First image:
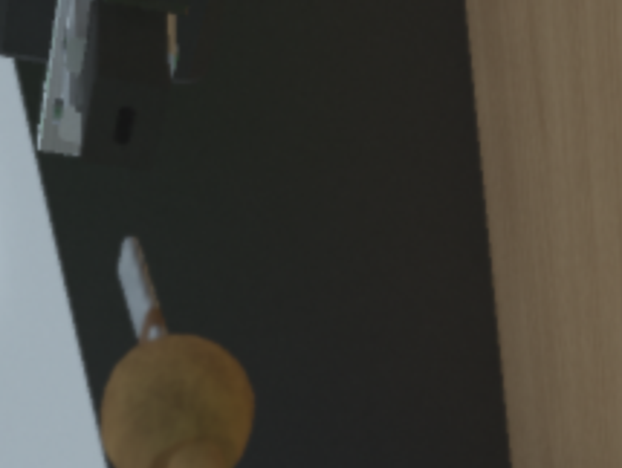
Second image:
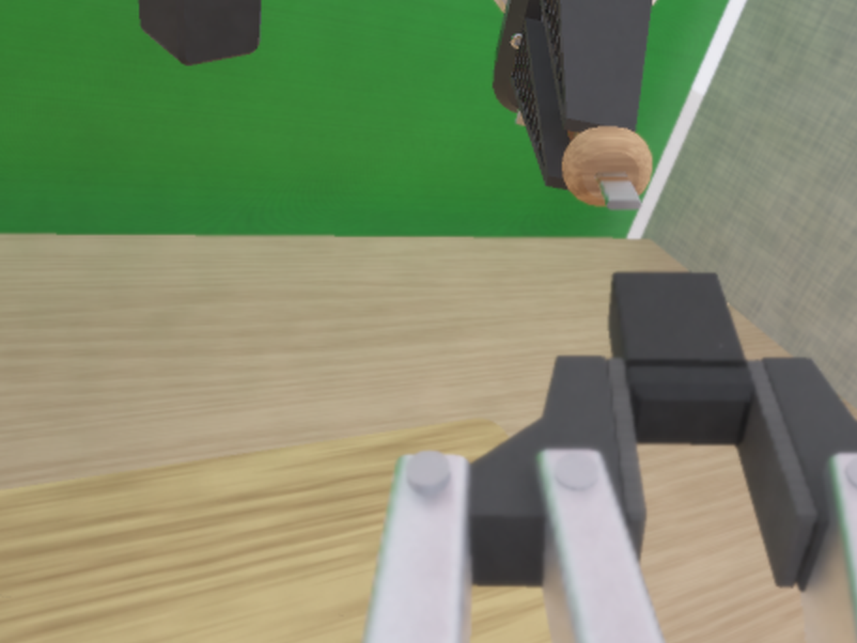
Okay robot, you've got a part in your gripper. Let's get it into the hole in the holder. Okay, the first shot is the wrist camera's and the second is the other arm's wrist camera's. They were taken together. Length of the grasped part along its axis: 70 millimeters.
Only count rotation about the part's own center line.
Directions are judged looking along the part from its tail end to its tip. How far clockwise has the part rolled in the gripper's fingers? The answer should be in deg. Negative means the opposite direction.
13
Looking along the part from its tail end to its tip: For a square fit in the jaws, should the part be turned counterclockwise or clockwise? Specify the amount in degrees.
counterclockwise, 13°
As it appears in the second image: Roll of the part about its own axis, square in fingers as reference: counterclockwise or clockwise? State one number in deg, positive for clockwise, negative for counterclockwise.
-13
